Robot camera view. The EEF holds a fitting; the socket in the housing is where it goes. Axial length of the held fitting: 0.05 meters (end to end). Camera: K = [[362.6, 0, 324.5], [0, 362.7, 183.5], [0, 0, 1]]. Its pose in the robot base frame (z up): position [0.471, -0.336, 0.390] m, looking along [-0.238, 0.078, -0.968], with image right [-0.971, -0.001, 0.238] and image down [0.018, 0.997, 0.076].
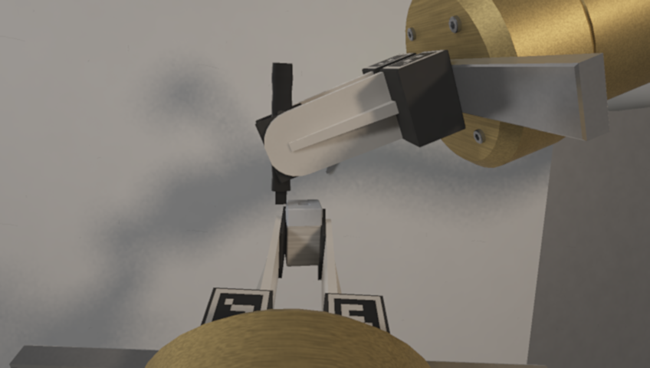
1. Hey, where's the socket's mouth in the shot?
[303, 203]
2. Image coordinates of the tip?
[280, 203]
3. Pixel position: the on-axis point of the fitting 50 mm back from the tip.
[282, 62]
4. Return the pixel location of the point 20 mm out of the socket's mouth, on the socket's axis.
[305, 152]
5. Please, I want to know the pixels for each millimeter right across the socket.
2.6
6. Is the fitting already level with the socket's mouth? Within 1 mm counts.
yes
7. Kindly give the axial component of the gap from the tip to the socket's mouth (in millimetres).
1 mm
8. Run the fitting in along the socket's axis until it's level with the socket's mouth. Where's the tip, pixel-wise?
[280, 205]
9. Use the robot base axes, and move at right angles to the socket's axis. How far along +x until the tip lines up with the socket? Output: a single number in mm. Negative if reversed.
-9
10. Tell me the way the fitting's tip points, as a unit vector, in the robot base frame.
[-0.01, 0.97, -0.23]
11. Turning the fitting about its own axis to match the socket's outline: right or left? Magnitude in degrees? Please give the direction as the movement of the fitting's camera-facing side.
Can't tell exactly from this view: somewhere between 13 deg left and 27 deg right. A closer look or another angle would help.
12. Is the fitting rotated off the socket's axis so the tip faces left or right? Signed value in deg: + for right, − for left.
0
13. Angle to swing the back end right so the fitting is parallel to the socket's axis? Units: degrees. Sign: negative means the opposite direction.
0
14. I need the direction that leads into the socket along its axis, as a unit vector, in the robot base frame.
[-0.01, 0.97, -0.23]
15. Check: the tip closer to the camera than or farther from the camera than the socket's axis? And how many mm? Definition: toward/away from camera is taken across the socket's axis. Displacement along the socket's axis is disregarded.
closer, 2 mm
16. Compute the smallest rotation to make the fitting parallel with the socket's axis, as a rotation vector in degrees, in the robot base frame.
[0, 0, 0]
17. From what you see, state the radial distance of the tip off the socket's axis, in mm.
9 mm
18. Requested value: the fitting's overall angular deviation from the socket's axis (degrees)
0 deg
